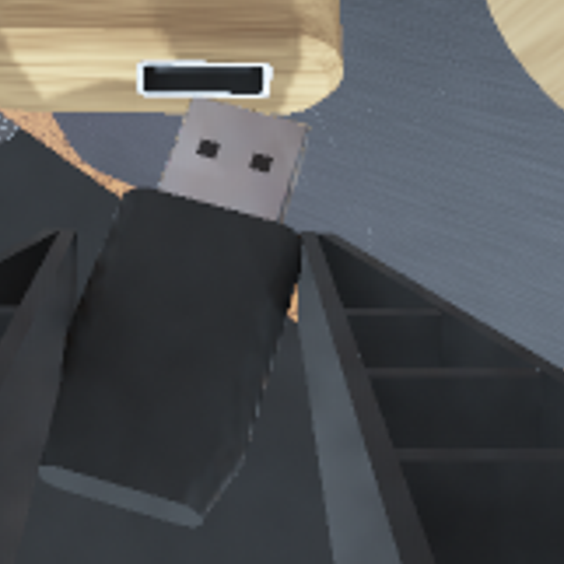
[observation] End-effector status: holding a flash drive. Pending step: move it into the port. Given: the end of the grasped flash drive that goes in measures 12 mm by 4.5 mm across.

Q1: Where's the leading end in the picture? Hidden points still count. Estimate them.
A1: [250, 121]
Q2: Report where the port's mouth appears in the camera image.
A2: [203, 79]
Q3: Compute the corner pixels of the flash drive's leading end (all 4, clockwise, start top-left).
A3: [192, 93], [310, 123], [307, 148], [193, 118]
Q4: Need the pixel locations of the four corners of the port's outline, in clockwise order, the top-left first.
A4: [142, 64], [264, 66], [263, 93], [143, 92]
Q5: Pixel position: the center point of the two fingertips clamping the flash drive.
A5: [188, 274]
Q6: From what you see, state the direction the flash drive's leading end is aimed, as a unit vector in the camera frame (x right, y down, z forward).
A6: [0.27, -0.78, 0.56]
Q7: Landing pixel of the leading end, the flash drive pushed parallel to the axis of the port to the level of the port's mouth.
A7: [250, 76]
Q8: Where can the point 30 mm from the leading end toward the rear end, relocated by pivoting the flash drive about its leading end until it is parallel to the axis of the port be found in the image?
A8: [252, 408]
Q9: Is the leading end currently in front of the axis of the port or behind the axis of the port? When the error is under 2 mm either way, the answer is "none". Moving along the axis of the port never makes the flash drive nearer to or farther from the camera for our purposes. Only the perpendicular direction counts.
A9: none
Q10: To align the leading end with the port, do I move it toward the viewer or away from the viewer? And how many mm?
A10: Away, 0.7 mm
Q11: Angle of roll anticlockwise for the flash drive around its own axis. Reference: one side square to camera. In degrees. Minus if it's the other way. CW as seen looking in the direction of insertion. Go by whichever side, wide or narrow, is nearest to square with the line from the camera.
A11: +9
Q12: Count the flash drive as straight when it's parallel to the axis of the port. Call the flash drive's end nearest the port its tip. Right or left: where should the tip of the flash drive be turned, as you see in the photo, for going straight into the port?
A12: left
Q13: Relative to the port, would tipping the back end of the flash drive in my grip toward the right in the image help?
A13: Yes
